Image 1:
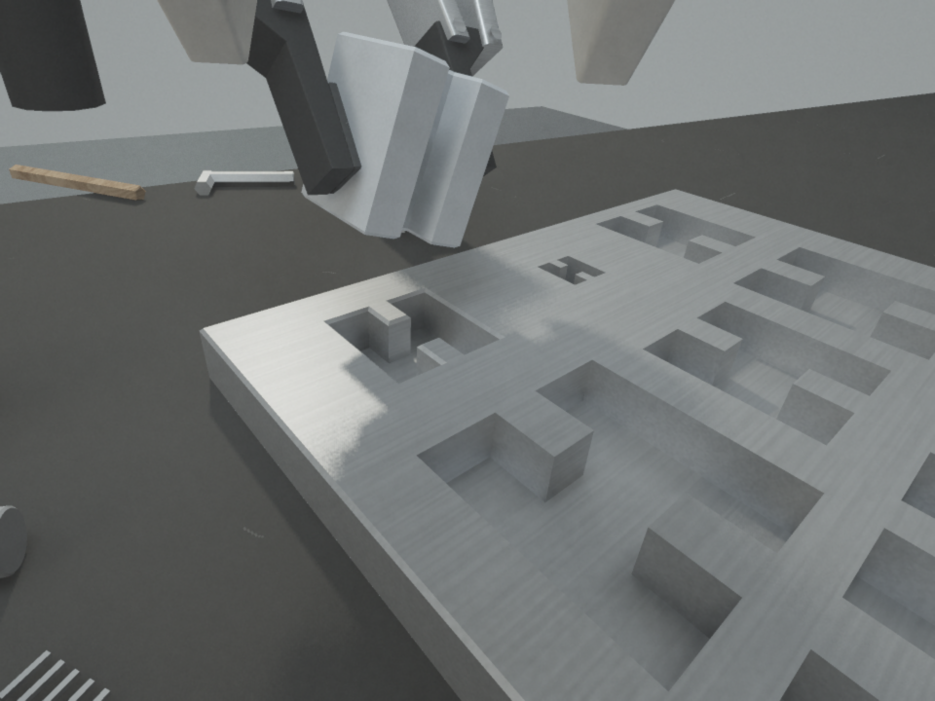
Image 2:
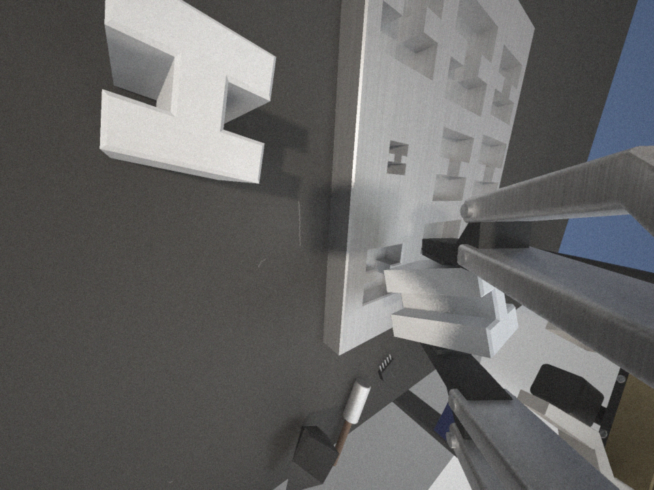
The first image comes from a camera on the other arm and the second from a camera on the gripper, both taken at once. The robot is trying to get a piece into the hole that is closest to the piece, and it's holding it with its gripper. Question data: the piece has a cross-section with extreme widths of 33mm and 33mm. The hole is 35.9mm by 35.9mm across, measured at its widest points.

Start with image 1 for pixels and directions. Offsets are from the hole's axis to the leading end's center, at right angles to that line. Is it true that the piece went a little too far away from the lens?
Yes
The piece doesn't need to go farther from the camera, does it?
No, it doesn't.
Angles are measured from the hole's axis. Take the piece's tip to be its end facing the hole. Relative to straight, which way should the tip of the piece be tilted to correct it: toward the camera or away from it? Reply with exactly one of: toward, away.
away
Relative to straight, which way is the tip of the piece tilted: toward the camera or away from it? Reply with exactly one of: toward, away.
toward
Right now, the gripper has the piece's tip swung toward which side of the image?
Left
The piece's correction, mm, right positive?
9.4 mm
